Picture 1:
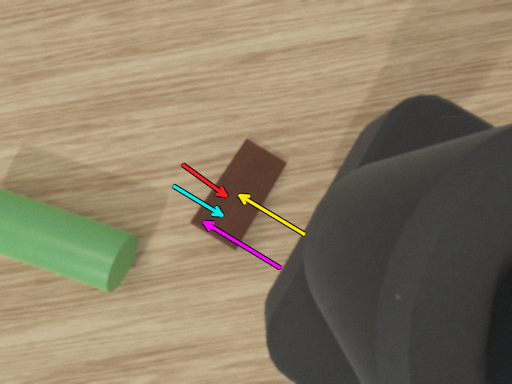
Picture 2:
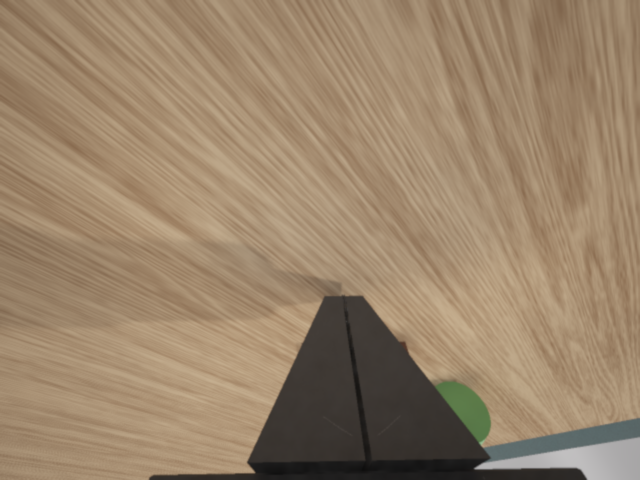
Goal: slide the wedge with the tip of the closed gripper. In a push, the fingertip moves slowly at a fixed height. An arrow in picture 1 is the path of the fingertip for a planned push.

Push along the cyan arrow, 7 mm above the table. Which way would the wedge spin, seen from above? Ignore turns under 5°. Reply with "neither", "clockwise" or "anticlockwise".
anticlockwise

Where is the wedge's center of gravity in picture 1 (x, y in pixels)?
(235, 202)
